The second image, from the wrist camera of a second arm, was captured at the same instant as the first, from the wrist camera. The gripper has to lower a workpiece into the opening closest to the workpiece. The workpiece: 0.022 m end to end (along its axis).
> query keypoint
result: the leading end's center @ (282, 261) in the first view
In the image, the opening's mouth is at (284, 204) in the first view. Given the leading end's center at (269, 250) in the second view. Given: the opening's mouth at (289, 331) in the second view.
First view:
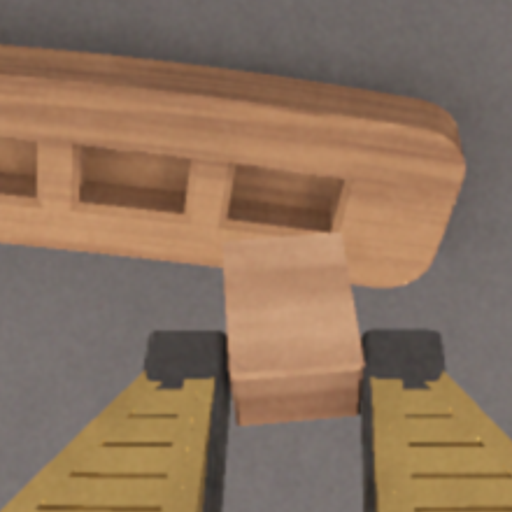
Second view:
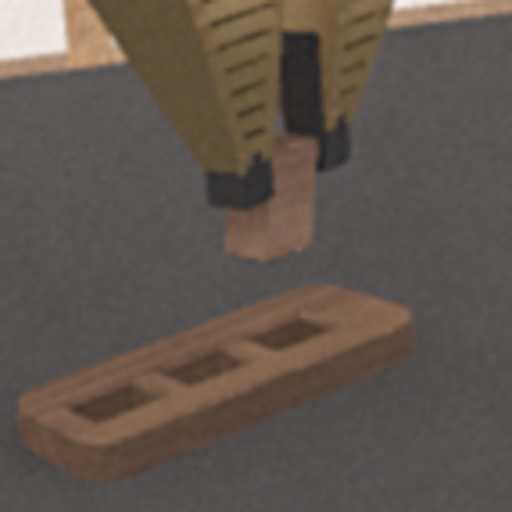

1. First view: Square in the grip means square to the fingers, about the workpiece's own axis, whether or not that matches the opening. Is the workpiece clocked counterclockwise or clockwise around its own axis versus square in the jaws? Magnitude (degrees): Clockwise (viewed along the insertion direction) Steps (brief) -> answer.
Across its leading end, its midline runs from (229, 265) to (336, 257)
Square in the fingers, that would run from (229, 266) to (336, 257)
So it's rolled about 0°
So: 0°
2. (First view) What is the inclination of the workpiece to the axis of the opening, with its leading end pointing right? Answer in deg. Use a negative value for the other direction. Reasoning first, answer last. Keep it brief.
Leading end at (282, 261)
20 mm back along its center line: (297, 387)
If it were straight, that would be at (279, 384)
The difference has a component of 17.5 px right
At about 8.95 px/mm, that's 17.5 / 8.95 = 2.0 mm
Its rear end leans asin(2.0 / 20) = 6° that way, so its leading end points left
So: -6
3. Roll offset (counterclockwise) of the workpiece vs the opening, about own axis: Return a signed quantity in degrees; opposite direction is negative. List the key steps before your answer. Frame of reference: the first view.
Across its leading end, its midline runs from (229, 265) to (336, 257)
Matched to the opening, that would run from (229, 258) to (334, 264)
So it's rolled about 11° counterclockwise
So: 11
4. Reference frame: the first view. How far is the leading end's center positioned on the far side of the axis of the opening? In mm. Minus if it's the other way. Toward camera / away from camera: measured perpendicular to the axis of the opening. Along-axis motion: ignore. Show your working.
The first view: leading end at (282, 261), opening at (284, 204)
The second view: leading end at (269, 250), opening at (289, 331)
Let g be the gap along the axis, d the offset away from the first view's camera, and s the offset to the right in the first view
s ≈ 0.0 mm
In the first view it looks 7.2 mm out along the axis: 0.64 g + 0.77 d = 7.2
In the second view it looks 15.7 mm out along the axis: 0.92 g - 0.25 d + 0.29 s = 15.7
Solving: g = 16.0 mm, d = -3.9 mm
So: -3.9
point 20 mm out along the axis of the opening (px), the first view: (281, 306)
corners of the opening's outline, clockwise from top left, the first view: (235, 168), (345, 183), (330, 238), (225, 224)
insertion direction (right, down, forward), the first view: [-0.01, -0.79, 0.61]
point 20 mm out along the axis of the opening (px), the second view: (284, 233)
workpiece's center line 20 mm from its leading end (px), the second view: (273, 148)
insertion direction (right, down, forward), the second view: [0.12, 0.93, 0.36]
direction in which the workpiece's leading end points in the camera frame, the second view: [0.02, 0.94, 0.33]
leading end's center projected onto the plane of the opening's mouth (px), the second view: (273, 326)
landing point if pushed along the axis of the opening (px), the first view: (284, 182)
